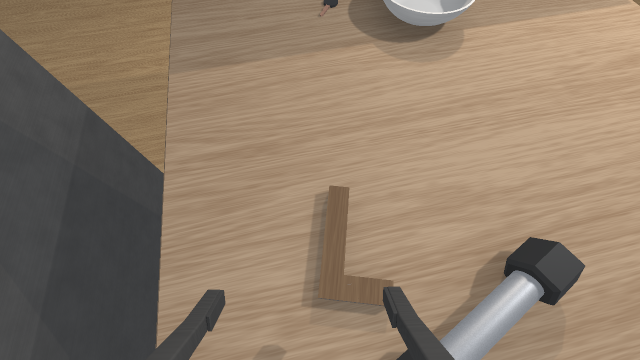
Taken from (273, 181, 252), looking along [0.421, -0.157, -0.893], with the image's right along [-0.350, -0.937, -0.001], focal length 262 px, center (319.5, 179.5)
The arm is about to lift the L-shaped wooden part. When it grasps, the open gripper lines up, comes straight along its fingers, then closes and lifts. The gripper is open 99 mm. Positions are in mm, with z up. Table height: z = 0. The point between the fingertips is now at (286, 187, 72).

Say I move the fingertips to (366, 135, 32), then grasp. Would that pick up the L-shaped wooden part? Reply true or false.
false

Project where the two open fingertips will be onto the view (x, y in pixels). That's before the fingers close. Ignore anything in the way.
(277, 187) and (385, 186)

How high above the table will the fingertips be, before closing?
32 mm

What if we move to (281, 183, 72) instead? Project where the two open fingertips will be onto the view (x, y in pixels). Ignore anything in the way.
(232, 302) and (391, 299)

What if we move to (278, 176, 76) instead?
(244, 301) and (406, 298)

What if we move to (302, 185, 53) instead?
(231, 273) and (369, 271)

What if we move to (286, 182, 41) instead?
(245, 296) and (379, 294)

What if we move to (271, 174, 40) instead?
(261, 312) and (398, 310)

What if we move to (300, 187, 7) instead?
(245, 283) and (359, 281)

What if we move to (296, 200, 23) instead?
(226, 291) and (349, 289)

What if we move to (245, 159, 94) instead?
(282, 354) and (478, 350)
